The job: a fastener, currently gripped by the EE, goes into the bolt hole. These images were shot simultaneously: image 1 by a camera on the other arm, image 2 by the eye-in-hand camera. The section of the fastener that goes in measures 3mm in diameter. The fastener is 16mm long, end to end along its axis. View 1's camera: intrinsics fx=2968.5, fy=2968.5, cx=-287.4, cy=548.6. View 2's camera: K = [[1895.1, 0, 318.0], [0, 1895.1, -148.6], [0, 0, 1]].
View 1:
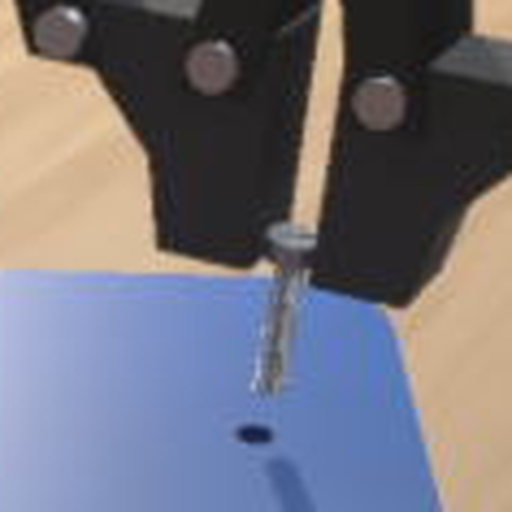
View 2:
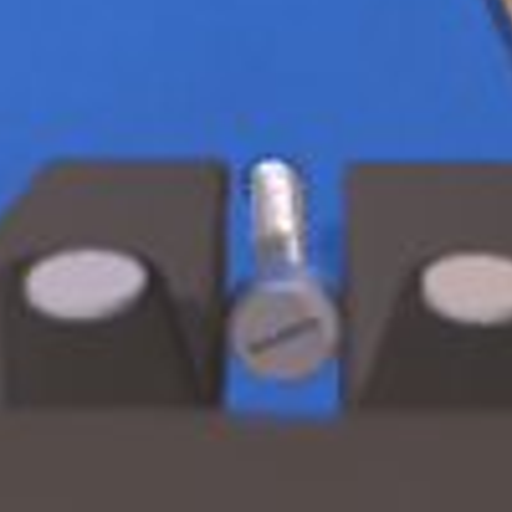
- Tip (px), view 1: [268, 388]
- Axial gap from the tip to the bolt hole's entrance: 4.0 mm
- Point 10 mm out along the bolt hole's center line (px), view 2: [271, 277]
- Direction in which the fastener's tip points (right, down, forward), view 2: [-0.05, -0.30, 0.95]
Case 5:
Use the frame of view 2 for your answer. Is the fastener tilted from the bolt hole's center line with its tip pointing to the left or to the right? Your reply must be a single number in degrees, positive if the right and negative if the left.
-2.3
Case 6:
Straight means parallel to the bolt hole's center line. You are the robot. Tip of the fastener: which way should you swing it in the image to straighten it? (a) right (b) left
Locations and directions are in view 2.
a
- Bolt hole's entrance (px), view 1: [254, 434]
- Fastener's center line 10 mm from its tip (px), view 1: [285, 294]
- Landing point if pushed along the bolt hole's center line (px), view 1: [264, 423]
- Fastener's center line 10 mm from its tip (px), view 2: [280, 271]
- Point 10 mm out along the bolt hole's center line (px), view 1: [265, 343]
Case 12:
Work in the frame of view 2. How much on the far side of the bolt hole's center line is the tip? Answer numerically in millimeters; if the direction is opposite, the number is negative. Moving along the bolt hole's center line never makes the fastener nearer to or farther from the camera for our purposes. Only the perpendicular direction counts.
-2.4
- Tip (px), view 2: [274, 183]
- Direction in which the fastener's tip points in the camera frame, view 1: [-0.06, 0.85, 0.52]
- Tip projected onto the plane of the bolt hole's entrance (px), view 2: [275, 149]
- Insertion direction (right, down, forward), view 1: [0.00, 0.84, 0.55]
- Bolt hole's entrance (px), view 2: [273, 183]
